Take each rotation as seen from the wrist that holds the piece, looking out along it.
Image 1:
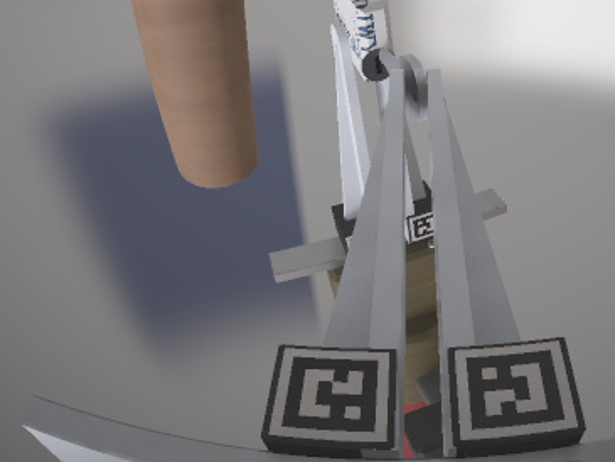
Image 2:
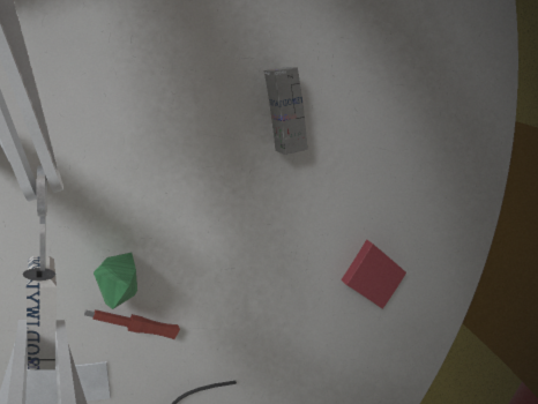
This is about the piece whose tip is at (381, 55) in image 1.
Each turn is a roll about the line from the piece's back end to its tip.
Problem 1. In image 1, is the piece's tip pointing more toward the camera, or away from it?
Away
